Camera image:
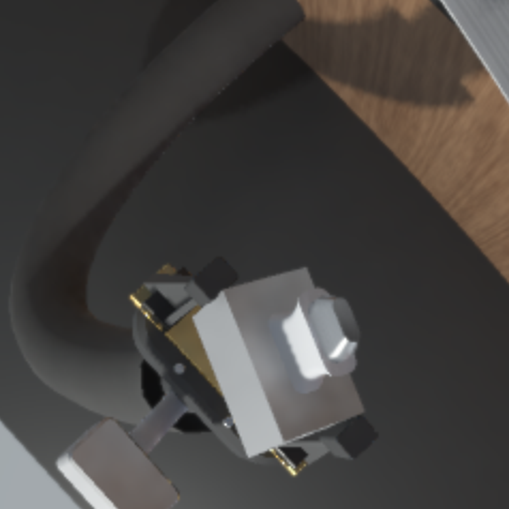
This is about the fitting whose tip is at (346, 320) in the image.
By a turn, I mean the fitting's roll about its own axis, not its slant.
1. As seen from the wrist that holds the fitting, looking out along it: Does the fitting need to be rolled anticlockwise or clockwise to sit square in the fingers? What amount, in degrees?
24° clockwise
